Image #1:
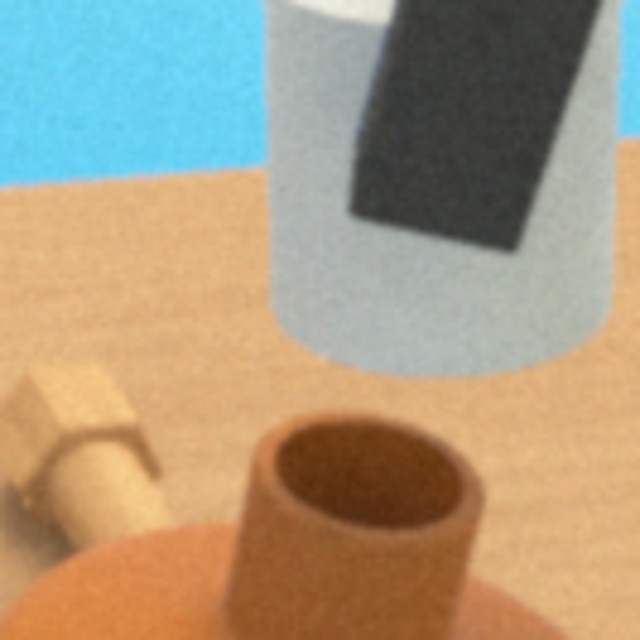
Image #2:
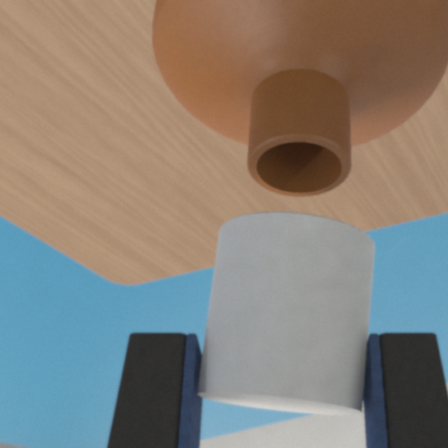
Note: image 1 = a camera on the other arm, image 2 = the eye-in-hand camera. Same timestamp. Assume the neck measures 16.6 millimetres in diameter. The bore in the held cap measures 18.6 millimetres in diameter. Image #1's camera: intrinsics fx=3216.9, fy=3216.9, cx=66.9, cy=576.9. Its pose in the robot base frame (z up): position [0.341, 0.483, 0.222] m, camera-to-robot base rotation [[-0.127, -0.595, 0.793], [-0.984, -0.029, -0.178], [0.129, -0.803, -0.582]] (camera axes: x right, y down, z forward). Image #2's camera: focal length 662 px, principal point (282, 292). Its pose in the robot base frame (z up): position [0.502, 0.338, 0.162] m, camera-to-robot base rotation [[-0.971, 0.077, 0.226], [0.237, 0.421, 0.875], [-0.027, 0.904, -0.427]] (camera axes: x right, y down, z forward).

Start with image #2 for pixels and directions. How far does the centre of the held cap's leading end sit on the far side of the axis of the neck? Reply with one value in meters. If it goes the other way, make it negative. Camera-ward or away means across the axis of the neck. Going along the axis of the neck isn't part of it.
-0.0022
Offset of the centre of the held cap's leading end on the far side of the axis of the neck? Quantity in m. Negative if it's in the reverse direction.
-0.0022
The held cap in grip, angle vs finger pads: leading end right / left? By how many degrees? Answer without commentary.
Right, 6°
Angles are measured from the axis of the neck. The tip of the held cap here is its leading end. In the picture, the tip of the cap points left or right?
right
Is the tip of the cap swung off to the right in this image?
Yes.
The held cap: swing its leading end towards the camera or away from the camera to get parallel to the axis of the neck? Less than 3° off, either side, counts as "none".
Away
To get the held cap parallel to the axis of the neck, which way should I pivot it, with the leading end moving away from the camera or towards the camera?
Away
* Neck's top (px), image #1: (369, 473)
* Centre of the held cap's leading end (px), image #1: (440, 304)
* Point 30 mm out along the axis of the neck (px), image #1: (454, 92)
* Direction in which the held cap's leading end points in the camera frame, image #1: [0.05, 0.86, 0.50]
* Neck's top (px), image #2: (299, 168)
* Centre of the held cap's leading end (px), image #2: (297, 239)
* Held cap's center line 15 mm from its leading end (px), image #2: (286, 339)
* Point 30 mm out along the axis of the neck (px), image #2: (295, 345)
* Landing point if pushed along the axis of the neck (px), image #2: (298, 160)
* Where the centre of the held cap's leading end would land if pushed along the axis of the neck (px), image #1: (400, 478)
